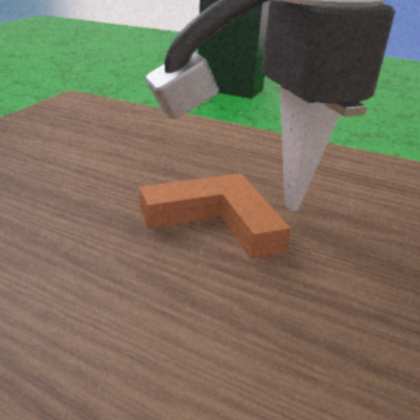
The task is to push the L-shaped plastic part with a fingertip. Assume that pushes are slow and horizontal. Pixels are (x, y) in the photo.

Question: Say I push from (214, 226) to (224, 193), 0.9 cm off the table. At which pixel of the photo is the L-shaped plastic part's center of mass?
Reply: (217, 207)

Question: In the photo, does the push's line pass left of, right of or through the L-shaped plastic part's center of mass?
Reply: Through it

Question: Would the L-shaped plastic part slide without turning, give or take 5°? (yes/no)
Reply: yes
